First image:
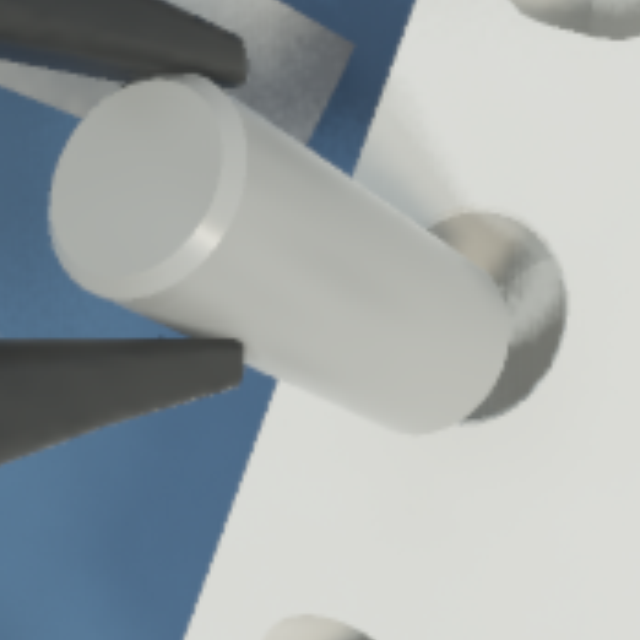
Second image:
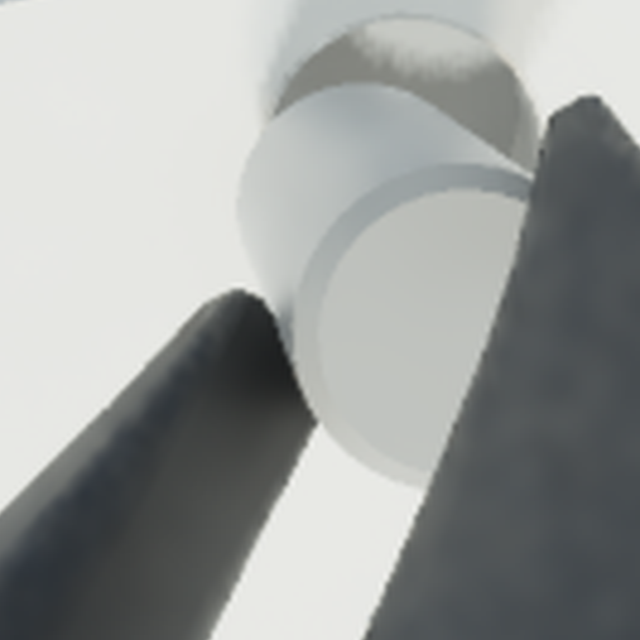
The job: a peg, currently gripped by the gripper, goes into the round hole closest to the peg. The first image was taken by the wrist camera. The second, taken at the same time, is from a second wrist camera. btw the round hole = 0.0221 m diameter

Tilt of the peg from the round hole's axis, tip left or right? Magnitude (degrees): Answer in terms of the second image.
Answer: Left, 6°
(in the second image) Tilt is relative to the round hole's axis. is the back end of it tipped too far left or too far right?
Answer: right
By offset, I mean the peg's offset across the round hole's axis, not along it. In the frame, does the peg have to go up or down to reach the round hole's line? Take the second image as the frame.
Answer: It has to go up in the frame.
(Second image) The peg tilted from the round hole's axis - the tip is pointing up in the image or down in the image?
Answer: Down
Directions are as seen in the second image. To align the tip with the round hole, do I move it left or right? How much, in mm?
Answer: Right, 3.9 mm
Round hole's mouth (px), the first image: [466, 314]
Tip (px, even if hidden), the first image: [430, 346]
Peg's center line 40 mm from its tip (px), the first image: [199, 214]
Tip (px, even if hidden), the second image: [358, 203]
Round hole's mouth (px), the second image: [405, 158]
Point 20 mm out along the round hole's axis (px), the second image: [415, 210]
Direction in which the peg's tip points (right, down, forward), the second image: [-0.16, -0.08, 0.98]
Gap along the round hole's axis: 6.7 mm
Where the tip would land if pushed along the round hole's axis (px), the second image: [357, 186]
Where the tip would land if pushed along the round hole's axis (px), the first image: [462, 356]
